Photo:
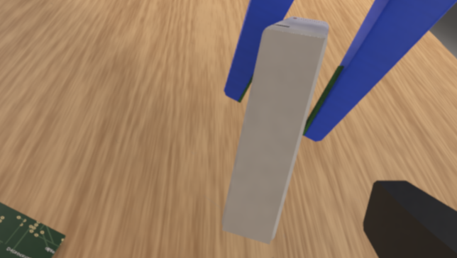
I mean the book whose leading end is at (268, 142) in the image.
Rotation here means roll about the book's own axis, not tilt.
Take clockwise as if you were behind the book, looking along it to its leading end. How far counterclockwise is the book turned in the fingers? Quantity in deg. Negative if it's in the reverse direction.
-18
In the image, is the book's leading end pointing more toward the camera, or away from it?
Toward
